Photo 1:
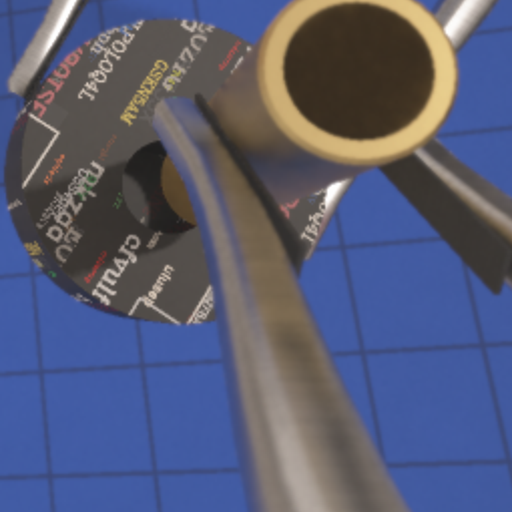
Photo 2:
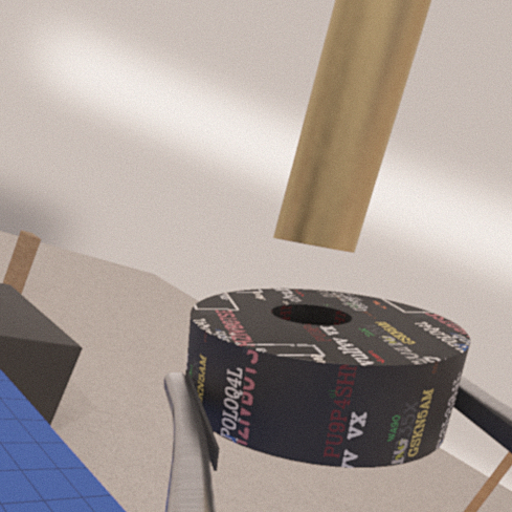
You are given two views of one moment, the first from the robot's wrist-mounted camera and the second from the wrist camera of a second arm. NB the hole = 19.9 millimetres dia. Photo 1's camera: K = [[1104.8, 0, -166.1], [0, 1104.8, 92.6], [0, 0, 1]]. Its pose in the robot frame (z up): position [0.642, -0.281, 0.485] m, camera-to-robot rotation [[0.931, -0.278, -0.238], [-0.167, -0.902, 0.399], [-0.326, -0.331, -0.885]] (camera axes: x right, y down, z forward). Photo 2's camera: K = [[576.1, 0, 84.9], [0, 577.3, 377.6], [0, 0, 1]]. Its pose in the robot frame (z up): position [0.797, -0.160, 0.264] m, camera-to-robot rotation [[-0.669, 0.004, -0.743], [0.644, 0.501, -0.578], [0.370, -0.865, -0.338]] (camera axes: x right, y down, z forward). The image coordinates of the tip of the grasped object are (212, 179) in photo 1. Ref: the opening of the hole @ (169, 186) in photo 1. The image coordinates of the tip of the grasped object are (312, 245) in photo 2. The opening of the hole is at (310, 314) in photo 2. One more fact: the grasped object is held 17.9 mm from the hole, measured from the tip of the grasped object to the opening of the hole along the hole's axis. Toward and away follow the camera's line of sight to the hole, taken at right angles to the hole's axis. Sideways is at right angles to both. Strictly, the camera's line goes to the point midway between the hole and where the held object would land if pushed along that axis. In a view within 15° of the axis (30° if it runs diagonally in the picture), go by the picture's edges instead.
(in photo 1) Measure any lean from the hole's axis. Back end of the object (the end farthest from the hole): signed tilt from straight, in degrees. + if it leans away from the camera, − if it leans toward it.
-10°
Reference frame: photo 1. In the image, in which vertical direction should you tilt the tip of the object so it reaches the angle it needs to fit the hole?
Up
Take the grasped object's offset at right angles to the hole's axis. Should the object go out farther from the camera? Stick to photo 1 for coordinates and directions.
No
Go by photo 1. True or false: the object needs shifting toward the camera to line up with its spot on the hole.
True
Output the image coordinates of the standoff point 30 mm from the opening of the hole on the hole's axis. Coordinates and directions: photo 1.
(217, 172)
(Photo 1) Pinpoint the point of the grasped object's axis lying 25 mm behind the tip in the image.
(232, 164)
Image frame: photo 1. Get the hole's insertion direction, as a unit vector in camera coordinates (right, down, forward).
[0.00, 0.17, 0.99]
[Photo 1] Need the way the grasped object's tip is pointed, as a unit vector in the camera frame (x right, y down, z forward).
[0.19, 0.18, 0.97]
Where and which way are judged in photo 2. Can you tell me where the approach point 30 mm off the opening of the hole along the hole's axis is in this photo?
(329, 192)
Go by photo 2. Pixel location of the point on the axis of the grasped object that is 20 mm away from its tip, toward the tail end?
(337, 159)
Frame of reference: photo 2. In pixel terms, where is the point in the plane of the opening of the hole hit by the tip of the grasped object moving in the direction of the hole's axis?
(302, 315)
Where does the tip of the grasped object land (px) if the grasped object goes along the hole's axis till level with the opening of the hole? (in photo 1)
(184, 187)
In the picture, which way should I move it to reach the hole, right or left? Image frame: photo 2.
right
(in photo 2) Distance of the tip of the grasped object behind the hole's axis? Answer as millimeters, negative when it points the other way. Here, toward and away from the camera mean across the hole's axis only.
-2.4
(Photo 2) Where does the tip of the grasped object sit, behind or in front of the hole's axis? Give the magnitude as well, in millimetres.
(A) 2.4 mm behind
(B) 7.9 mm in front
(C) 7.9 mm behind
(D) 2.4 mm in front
D
